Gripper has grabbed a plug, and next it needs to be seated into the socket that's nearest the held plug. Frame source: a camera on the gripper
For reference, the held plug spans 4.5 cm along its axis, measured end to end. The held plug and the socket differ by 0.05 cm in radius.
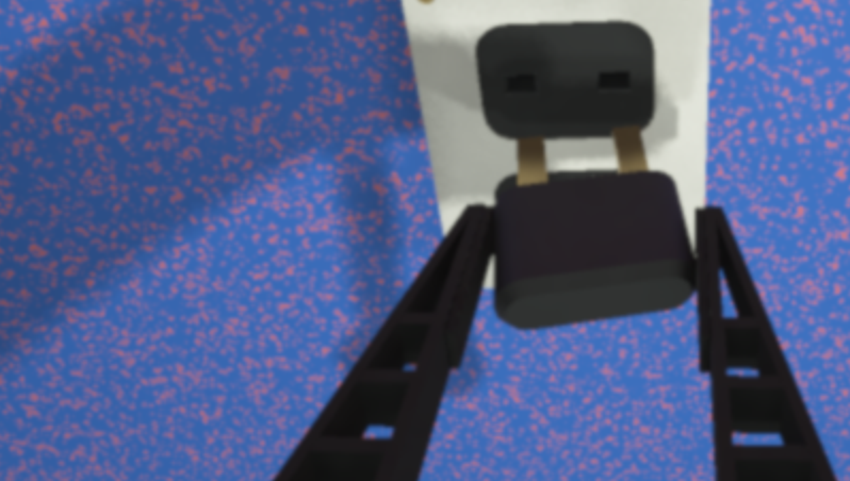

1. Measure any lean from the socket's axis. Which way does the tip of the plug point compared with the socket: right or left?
Left

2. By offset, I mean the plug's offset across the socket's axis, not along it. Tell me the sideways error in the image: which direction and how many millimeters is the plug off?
Right, 4 mm

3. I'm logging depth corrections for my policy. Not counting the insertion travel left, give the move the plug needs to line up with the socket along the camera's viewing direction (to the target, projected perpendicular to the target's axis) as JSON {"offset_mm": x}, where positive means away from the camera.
{"offset_mm": -9}

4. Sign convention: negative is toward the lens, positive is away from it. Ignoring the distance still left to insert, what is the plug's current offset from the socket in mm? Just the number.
9

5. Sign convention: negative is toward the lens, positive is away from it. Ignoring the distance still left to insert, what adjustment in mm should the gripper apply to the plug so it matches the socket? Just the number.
-9

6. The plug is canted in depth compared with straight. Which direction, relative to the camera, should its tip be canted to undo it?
Away from the camera

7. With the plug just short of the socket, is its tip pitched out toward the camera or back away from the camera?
Out toward the camera

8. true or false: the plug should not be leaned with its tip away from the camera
false
